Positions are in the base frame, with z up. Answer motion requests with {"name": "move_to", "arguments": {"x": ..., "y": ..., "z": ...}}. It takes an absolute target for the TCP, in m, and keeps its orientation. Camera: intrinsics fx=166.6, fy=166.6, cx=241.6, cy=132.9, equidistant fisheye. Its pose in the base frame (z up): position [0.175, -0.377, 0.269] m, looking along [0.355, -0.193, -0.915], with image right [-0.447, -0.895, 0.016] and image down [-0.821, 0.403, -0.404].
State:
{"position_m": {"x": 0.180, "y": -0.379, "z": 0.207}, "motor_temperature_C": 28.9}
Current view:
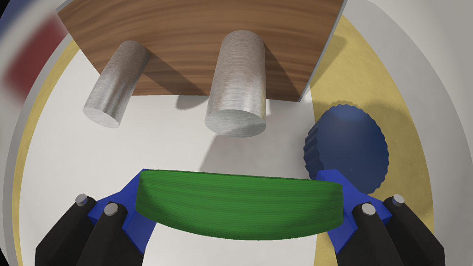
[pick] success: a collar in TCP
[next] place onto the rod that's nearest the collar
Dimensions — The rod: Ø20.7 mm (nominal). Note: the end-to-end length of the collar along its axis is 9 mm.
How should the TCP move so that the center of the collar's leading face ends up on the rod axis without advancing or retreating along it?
{"name": "move_to", "arguments": {"x": 0.182, "y": -0.376, "z": 0.209}}
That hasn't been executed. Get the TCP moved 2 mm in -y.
{"name": "move_to", "arguments": {"x": 0.180, "y": -0.381, "z": 0.207}}
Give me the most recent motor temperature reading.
28.9 C
